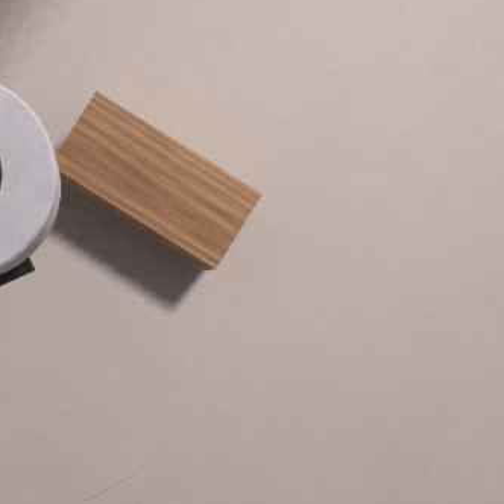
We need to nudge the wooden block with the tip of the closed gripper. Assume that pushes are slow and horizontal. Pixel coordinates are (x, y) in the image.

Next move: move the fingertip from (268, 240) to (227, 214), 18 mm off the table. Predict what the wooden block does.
It slides along with almost no turn.
